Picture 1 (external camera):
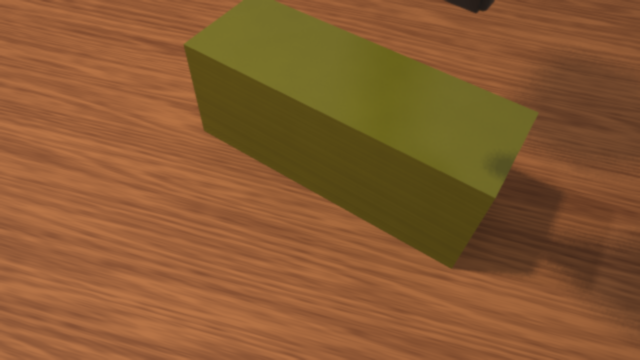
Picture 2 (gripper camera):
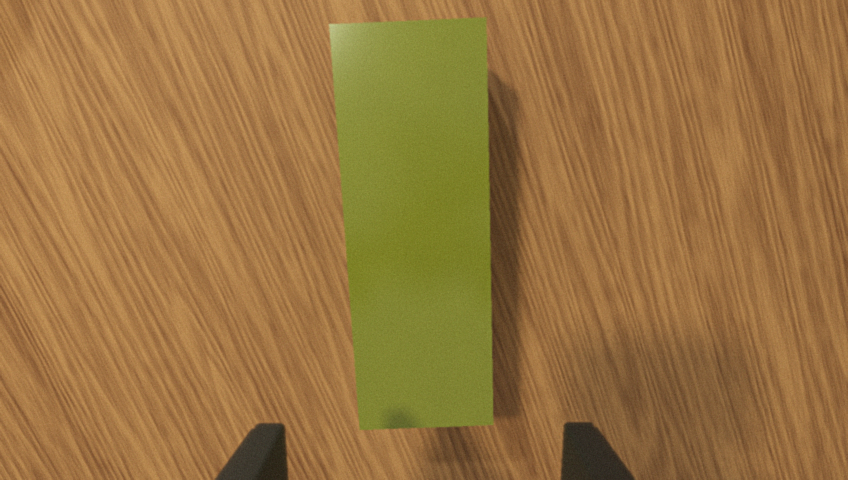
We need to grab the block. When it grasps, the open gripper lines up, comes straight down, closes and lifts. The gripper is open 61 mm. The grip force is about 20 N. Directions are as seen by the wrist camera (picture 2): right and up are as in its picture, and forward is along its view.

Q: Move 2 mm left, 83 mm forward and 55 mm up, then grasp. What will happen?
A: It's held firmly, and lifts cleanly.

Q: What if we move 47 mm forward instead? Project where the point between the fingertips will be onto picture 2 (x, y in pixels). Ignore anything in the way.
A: (424, 398)

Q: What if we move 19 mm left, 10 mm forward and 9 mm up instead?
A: (346, 411)

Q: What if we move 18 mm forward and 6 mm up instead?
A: (424, 411)

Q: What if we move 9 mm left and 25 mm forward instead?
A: (391, 425)
